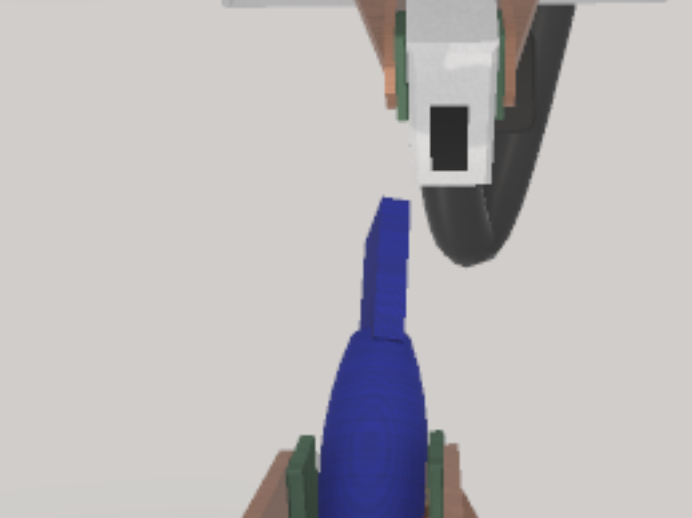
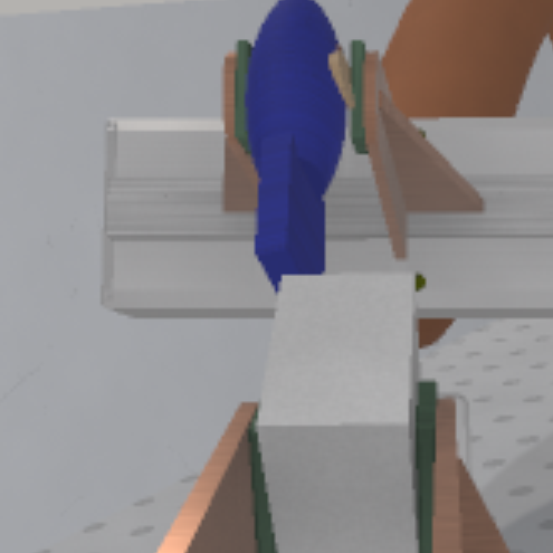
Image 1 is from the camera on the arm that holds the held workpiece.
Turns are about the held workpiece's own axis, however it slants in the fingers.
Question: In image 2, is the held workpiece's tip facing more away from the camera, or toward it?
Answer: Toward

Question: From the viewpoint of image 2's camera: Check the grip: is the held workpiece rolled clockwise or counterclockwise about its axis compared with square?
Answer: Counterclockwise
